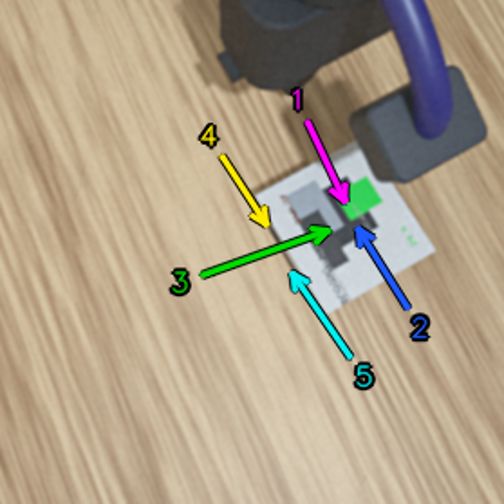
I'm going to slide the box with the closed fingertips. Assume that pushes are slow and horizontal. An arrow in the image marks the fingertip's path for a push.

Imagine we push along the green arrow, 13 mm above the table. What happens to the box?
It slides along with almost no turn.
